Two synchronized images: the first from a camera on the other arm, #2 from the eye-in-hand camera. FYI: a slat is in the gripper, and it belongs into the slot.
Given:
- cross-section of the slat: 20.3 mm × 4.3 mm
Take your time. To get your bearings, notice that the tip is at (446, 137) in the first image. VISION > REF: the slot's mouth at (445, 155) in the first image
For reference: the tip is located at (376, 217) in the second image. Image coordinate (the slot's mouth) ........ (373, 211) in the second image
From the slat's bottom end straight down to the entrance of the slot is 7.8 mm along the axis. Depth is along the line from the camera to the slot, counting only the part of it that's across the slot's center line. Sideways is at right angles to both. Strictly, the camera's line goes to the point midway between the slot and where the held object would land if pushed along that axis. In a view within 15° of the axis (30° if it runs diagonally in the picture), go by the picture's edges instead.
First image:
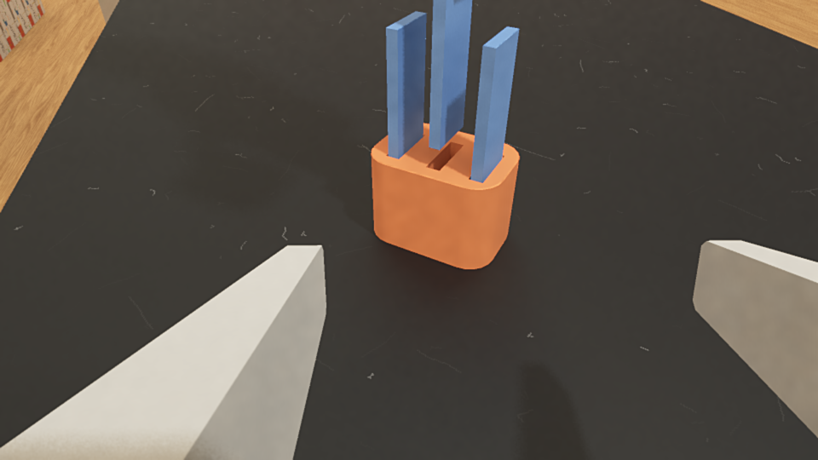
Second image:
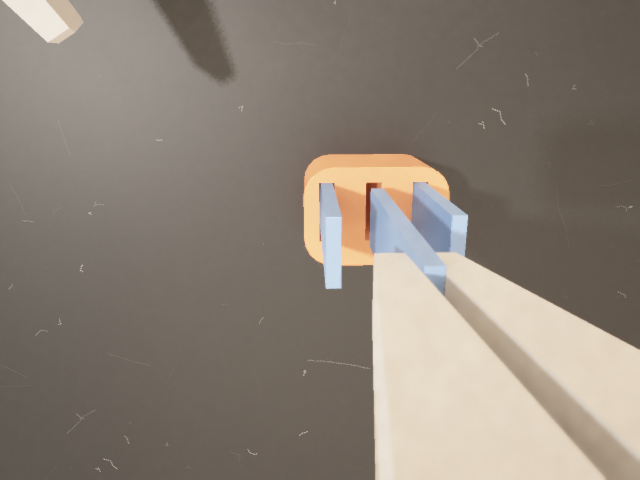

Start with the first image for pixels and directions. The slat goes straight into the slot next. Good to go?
Yes. It's lined up and straight, so slide it straight in.

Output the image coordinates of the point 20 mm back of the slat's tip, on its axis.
(449, 84)

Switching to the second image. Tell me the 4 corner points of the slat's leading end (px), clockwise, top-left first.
(370, 188), (383, 188), (381, 245), (369, 245)

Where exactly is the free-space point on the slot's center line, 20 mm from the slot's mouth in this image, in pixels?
(381, 226)

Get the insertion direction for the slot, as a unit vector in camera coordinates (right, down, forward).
[-0.02, -0.29, 0.96]

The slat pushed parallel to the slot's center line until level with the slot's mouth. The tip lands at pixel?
(373, 212)

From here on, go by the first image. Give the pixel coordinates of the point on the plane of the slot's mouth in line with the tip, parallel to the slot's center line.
(445, 155)
